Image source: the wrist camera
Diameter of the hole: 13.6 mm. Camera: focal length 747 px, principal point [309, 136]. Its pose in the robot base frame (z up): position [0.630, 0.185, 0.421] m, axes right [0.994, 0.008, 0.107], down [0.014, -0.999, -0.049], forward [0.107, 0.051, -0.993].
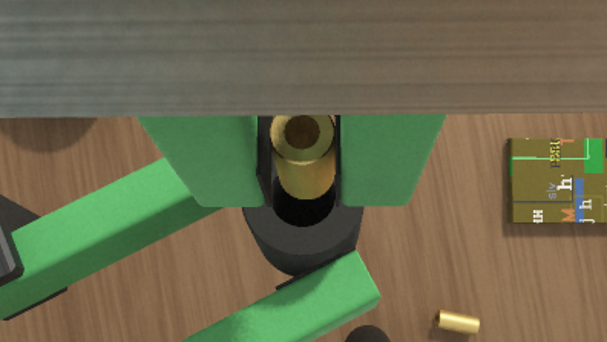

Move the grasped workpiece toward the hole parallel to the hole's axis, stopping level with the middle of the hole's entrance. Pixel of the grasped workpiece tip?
[308, 193]
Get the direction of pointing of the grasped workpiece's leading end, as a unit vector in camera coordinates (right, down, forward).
[0.03, 0.32, 0.95]
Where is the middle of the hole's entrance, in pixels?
[302, 194]
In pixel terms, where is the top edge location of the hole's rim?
[302, 162]
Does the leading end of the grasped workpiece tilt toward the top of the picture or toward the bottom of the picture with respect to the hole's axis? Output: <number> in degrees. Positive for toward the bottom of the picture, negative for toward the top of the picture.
0
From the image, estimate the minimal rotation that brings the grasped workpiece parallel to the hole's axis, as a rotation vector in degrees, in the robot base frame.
[0, 0, 0]
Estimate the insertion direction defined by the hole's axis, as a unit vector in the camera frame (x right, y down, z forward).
[0.03, 0.32, 0.95]
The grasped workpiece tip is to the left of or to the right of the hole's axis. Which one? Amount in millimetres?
1.3 mm right
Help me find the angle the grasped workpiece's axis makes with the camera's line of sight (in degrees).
16
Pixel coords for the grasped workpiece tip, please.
[306, 172]
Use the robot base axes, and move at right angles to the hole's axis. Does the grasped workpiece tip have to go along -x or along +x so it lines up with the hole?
-x
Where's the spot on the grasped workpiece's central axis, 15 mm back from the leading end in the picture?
[303, 147]
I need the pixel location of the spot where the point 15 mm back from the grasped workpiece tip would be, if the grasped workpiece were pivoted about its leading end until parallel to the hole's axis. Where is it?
[303, 147]
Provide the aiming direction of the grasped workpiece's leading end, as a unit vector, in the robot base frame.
[0.13, -0.27, -0.95]
